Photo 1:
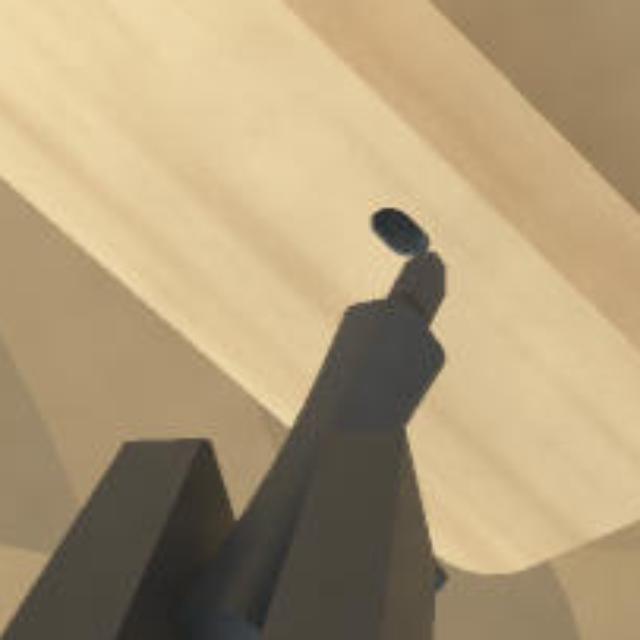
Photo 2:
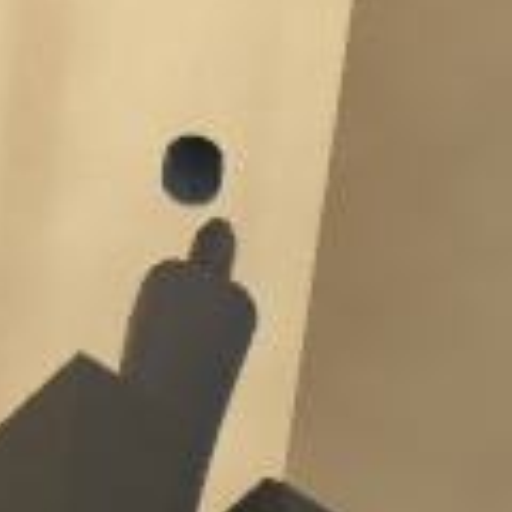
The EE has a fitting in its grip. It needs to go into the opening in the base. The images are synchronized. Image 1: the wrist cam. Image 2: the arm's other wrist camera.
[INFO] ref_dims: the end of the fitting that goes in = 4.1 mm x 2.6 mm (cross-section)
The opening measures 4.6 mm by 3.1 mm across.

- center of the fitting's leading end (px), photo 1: [434, 261]
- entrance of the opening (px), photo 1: [399, 232]
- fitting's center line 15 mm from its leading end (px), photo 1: [345, 432]
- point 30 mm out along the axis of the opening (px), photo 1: [246, 615]
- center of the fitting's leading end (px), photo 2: [217, 234]
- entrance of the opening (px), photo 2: [192, 170]
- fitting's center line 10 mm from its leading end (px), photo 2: [181, 361]
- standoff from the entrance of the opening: 1.8 mm
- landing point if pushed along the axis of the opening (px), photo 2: [220, 211]
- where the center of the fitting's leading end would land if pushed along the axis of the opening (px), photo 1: [440, 244]
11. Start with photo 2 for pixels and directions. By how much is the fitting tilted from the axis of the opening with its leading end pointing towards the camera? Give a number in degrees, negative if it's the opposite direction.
-3.5
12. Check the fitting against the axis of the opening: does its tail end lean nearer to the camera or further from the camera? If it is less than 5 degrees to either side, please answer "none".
none
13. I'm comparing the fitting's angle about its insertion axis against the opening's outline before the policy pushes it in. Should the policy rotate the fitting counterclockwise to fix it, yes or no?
Yes.
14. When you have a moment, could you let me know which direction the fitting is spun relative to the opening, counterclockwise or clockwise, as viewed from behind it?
Clockwise
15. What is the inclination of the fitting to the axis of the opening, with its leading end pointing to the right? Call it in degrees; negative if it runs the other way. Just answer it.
6.4
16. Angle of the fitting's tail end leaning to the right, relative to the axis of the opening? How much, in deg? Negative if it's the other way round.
-6.4
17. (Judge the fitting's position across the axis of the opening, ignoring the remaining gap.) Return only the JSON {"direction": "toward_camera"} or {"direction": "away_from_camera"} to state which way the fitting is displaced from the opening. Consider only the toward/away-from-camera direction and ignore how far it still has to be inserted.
{"direction": "away_from_camera"}
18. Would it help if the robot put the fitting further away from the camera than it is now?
No
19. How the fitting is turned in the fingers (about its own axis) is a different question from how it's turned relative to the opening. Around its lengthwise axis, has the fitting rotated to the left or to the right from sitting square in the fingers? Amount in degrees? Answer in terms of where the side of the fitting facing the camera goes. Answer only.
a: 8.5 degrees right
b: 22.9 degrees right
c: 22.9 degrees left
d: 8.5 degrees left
c
